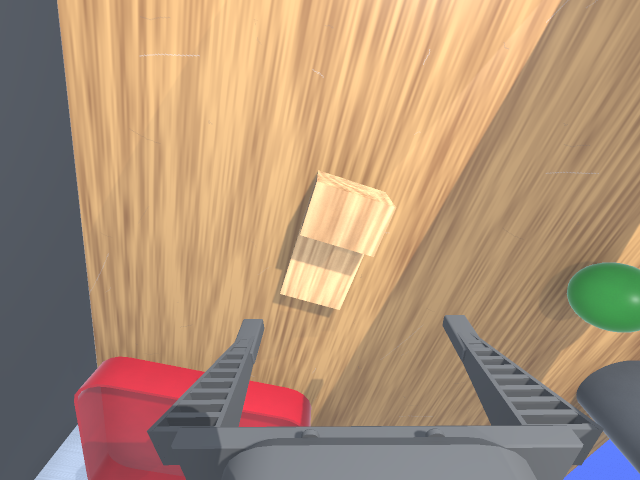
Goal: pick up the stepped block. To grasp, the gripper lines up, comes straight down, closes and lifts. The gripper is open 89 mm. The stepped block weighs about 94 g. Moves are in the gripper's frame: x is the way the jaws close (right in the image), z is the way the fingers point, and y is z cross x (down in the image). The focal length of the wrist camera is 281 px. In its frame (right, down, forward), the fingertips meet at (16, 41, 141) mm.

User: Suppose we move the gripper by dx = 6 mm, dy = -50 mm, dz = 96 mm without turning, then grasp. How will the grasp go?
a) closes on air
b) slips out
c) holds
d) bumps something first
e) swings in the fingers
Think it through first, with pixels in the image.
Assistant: Open fingertips: (289, 181) and (411, 176)
Their height above the table: 18 mm
Way in: clear.
The fingers overlap it by 21 mm from their tips.
They meet a corner or a slope.
That's too steep for friction to hold.
Answer: b

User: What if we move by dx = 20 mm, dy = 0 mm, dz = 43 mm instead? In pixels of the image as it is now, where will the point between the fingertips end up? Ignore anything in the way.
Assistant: (377, 274)

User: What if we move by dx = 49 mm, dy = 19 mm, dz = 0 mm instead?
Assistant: (447, 348)

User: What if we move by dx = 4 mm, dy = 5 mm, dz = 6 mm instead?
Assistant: (358, 321)

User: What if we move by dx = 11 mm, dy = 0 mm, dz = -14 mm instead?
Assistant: (379, 343)
